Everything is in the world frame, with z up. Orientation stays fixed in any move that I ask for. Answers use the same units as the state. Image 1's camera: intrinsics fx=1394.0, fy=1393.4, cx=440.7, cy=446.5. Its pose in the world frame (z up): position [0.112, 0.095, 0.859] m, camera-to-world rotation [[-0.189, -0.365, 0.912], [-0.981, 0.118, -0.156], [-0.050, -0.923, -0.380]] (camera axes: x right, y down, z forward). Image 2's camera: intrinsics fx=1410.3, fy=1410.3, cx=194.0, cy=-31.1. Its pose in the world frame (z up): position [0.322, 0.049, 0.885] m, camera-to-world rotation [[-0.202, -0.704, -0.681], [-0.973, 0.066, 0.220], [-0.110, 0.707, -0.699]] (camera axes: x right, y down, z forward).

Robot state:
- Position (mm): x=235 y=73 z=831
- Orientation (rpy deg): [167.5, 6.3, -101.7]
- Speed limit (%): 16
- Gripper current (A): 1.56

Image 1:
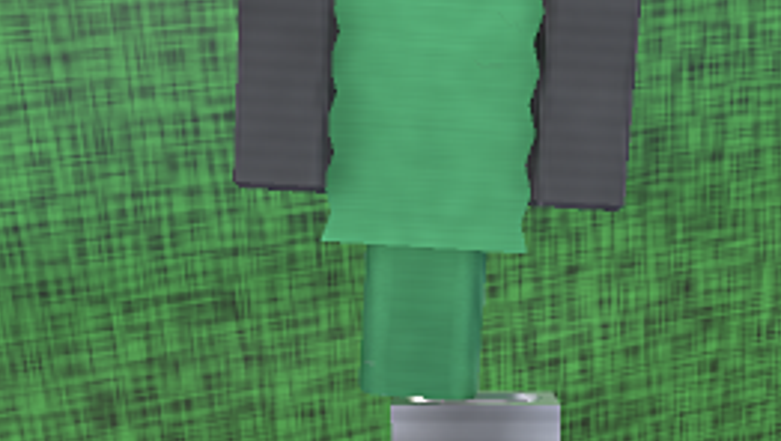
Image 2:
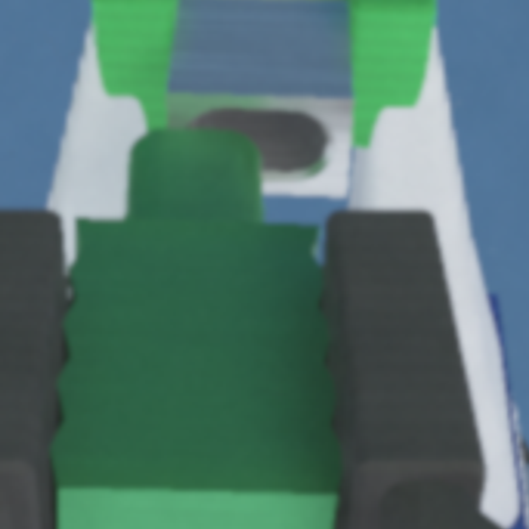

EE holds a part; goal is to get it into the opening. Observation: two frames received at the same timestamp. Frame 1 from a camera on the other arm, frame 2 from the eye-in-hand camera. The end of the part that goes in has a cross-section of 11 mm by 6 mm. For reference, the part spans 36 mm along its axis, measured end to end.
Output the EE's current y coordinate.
73
